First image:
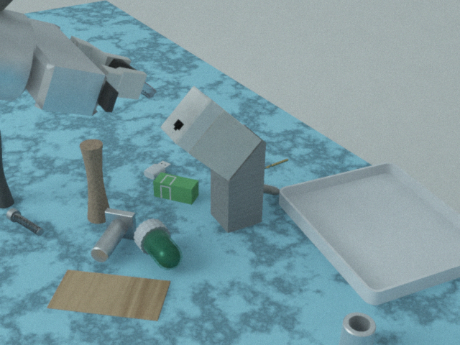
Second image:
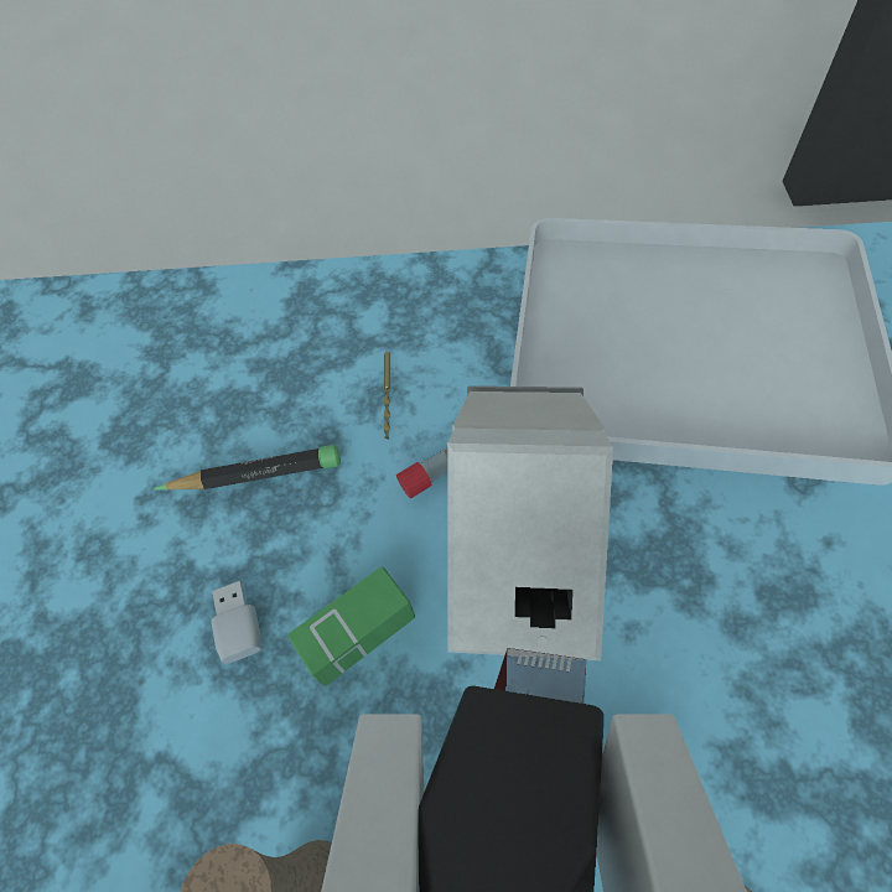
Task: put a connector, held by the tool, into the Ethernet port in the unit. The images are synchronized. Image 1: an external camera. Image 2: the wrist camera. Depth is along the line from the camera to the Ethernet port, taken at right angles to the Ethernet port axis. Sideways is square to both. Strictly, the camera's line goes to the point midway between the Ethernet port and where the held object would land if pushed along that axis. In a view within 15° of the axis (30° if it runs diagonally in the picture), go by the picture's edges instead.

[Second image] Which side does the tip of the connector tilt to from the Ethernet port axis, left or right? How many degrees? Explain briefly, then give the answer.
Tip at (545, 671)
30 mm back along its center line: (510, 839)
If it were straight, that would be at (558, 835)
The difference has a component of 48.2 px left
At about 9.66 px/mm, that's 48.2 / 9.66 = 5.0 mm
Its back end leans asin(5.0 / 30) = 10° that way, so its tip points right
Answer: Right, 10°

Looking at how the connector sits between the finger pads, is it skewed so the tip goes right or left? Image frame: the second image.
Right

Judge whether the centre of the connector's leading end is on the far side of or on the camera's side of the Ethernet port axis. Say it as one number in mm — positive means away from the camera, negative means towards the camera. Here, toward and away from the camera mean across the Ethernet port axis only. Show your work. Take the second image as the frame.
The second image: tip at (545, 671), Ethernet port at (543, 603)
The first image: tip at (152, 92), Ethernet port at (178, 124)
Let g be the gap along the axis, d the offset away from the second image's camera, and s the offset to the right in the second image
s ≈ -0.6 mm
In the second image it looks 9.9 mm out along the axis: 0.45 g + 0.89 d = 9.9
In the first image it looks 32.5 mm out along the axis: 0.81 g - 0.01 d - 0.59 s = 32.5
Solving: g = 39.6 mm, d = -8.9 mm
Answer: -8.9

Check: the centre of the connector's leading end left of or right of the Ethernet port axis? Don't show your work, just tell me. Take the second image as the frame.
Left

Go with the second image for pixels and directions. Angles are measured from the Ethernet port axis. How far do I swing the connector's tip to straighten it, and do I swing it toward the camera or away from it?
2°, away from the camera

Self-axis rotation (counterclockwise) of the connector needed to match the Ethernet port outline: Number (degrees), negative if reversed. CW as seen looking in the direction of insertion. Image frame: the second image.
0
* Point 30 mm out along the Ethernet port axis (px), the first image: (154, 107)
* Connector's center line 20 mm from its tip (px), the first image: (133, 79)
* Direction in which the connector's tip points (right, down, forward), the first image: [0.70, 0.46, 0.54]
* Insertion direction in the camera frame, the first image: [0.61, 0.43, 0.67]
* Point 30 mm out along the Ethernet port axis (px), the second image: (550, 686)
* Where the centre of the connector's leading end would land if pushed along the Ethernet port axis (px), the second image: (537, 565)
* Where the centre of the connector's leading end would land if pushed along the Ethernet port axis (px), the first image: (184, 116)
